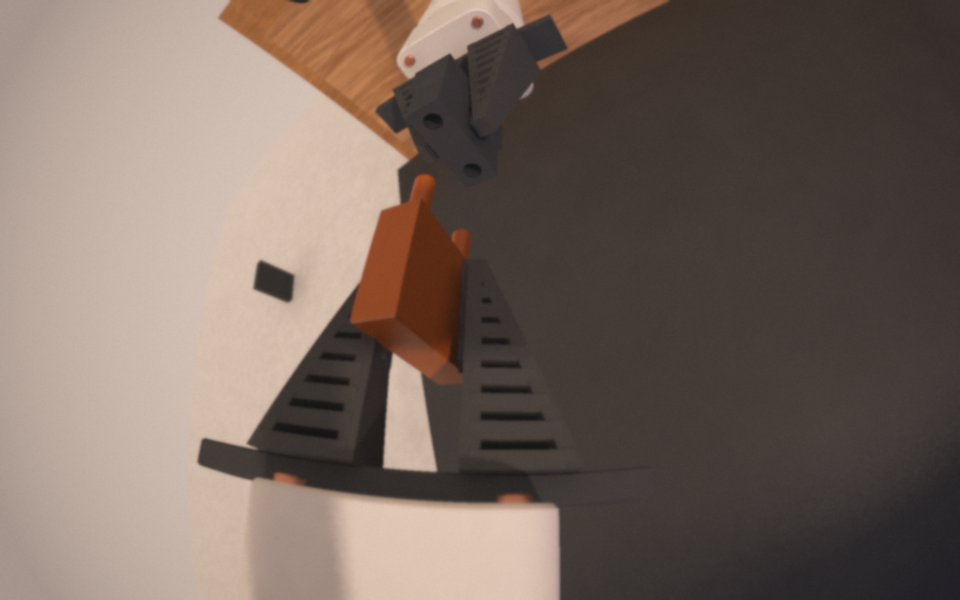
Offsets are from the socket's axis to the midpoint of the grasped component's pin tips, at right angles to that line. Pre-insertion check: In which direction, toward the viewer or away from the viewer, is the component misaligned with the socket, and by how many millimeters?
Away from the viewer, 3.7 mm

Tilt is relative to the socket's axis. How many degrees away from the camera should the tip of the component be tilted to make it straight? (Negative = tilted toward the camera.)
2°

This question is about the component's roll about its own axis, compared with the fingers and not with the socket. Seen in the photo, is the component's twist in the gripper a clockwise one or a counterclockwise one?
It's a counterclockwise twist.

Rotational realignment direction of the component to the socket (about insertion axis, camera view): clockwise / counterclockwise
counterclockwise

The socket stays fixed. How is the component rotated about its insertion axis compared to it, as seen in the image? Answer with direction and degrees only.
clockwise 8 degrees

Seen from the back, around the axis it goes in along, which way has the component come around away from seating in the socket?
Clockwise

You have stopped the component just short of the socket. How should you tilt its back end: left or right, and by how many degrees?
Right, 2°

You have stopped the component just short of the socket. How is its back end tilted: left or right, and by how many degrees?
Left, 2°

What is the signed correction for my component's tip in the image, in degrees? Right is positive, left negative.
-2°
